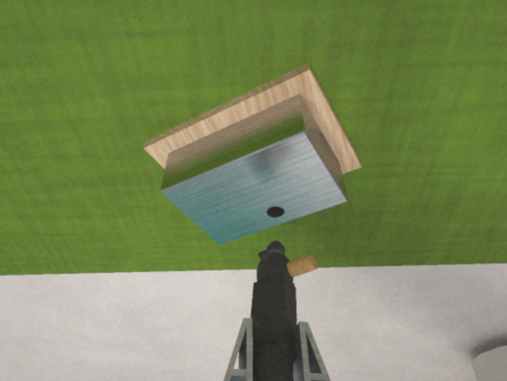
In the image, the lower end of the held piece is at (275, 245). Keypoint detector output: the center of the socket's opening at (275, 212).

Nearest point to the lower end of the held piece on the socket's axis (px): (277, 250)
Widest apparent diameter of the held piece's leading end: 11 px
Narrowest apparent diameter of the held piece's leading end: 9 px
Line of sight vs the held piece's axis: 41.4°
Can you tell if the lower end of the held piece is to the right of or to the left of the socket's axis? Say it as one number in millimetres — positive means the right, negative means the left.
-0.6
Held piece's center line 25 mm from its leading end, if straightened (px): (279, 306)
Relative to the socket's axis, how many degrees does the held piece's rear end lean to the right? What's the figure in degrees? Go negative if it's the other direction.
-3.2
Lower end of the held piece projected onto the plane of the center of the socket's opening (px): (273, 206)
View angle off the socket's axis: 51.6°
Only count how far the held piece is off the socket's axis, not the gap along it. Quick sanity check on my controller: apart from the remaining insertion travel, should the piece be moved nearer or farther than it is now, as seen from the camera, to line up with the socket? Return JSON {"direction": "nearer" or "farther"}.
{"direction": "farther"}
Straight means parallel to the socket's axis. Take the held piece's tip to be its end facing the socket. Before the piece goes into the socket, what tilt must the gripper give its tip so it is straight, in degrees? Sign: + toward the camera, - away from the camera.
+14.9°
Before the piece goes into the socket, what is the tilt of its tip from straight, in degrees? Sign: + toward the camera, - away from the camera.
-14.9°
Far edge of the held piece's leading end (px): (276, 249)
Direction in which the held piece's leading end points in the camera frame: [0.08, -0.48, 0.88]
